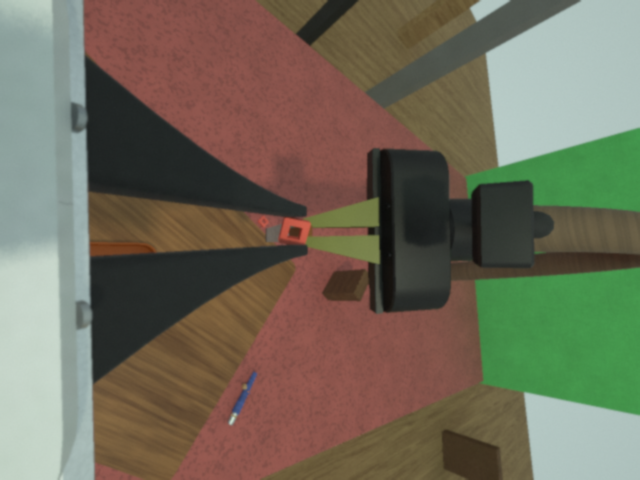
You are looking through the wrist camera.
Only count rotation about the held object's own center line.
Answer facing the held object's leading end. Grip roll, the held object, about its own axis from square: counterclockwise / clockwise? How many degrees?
Counterclockwise, 12°

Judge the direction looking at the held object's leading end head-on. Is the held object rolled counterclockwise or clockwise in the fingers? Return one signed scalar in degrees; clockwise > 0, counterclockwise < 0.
-12

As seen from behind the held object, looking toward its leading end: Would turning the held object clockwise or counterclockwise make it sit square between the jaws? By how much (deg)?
Counterclockwise, 12°
